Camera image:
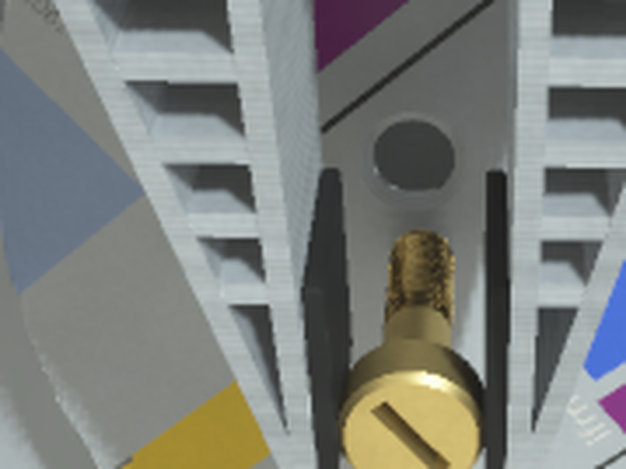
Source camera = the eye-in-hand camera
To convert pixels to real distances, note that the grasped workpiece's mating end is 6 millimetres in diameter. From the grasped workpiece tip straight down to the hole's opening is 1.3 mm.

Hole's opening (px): (413, 162)
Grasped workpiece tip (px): (422, 256)
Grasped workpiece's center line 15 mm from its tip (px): (417, 342)
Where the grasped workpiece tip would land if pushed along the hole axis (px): (422, 249)
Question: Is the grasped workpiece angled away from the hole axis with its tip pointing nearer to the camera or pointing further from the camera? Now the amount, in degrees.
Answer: 0 degrees
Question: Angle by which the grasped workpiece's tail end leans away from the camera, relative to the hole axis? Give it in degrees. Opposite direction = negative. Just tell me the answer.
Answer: 0
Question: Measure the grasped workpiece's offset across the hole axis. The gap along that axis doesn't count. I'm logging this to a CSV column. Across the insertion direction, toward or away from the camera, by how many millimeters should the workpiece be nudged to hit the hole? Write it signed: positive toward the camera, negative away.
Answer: 8.6
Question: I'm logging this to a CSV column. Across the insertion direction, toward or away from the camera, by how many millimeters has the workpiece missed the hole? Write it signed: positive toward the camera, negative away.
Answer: -8.6
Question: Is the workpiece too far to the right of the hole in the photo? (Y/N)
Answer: Y
